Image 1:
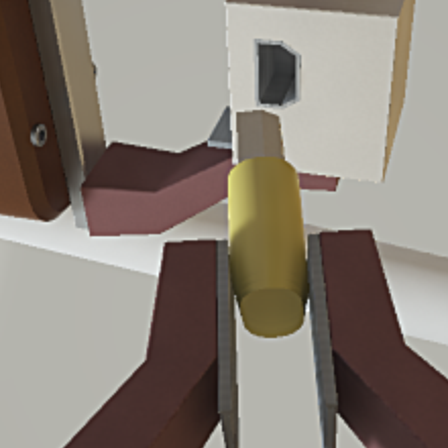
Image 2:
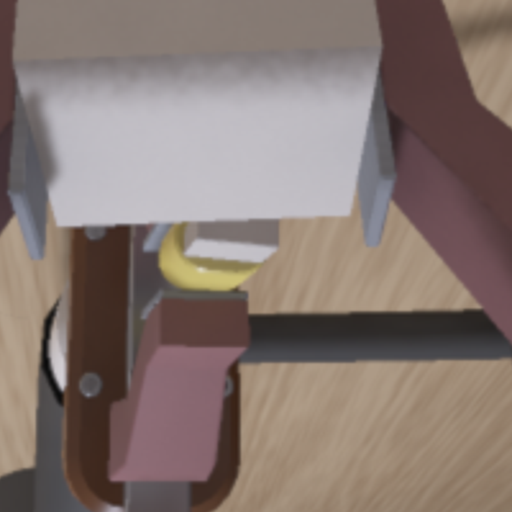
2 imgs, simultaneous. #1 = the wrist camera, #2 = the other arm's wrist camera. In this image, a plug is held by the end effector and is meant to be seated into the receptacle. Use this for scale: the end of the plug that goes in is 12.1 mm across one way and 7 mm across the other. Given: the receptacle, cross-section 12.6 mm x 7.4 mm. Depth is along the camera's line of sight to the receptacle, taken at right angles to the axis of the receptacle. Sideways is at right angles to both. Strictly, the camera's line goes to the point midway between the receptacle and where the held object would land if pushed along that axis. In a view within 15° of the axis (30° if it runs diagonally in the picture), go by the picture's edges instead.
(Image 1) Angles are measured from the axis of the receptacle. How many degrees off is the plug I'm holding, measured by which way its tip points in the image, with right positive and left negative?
-19°

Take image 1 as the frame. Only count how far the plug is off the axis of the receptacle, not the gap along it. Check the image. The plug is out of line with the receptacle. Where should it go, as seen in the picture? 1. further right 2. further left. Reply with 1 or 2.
2

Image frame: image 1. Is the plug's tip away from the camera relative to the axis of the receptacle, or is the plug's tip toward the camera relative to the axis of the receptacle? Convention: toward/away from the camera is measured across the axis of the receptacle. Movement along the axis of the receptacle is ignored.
Toward

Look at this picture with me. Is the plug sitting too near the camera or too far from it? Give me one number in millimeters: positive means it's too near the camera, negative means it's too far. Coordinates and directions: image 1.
+2.1 mm

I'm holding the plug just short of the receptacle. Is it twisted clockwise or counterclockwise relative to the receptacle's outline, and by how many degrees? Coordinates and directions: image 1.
Counterclockwise, 5 degrees.

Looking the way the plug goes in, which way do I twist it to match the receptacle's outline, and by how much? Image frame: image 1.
Clockwise, 5°

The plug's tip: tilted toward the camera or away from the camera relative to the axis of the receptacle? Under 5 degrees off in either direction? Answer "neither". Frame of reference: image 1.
neither
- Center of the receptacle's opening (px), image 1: (277, 75)
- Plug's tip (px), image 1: (261, 136)
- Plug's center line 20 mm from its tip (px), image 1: (266, 223)
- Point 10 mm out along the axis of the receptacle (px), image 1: (264, 101)
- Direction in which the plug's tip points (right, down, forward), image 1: [-0.04, -0.80, 0.60]
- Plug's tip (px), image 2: (238, 219)
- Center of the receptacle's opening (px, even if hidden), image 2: (232, 151)
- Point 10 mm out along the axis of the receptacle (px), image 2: (232, 190)
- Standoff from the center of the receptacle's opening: 23.3 mm
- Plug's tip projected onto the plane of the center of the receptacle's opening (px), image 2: (240, 132)
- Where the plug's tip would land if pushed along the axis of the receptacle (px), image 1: (291, 71)
